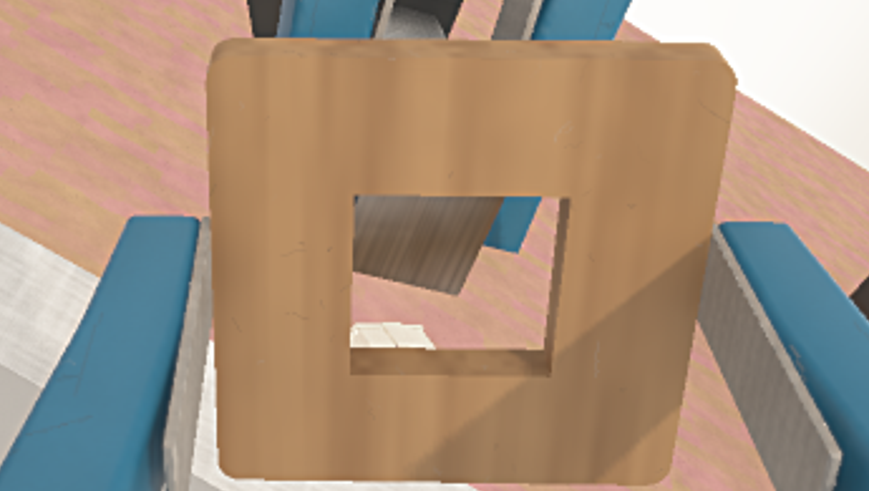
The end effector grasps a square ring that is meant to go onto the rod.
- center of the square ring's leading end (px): (451, 263)
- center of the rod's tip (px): (420, 224)
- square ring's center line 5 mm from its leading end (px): (455, 284)
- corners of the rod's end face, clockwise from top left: (379, 146), (512, 181), (458, 296), (329, 266)
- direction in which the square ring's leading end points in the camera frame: [0.02, -0.49, 0.87]
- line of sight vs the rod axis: 33.3°
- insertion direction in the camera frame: [-0.09, -0.54, 0.83]
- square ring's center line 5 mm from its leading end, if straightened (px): (459, 287)
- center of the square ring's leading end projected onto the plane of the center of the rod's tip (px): (430, 202)
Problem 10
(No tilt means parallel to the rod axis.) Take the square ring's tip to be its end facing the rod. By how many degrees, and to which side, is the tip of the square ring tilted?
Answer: 4.9° to the right
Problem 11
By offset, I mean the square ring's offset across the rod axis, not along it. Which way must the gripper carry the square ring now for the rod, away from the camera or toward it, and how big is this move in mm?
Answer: Away from the camera, 2.7 mm.
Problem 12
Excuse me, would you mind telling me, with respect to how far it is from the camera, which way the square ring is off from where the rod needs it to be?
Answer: Too near the camera
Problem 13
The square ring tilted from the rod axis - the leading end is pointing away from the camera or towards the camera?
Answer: away
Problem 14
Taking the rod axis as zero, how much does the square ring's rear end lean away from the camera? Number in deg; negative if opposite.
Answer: -5.8
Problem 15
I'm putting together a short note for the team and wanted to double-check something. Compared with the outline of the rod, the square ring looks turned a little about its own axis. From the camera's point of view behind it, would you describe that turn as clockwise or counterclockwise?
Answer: Counterclockwise
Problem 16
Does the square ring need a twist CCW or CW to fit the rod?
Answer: It needs an 18.4° twist CW.
